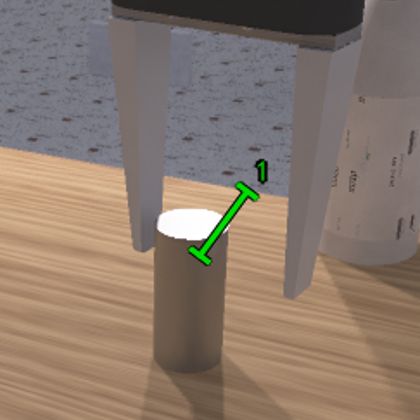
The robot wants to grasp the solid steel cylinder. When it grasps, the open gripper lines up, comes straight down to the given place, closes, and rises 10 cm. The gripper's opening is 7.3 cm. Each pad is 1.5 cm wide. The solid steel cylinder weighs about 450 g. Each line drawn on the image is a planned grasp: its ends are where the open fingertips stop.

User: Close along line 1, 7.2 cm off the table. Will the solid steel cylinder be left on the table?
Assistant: Yes
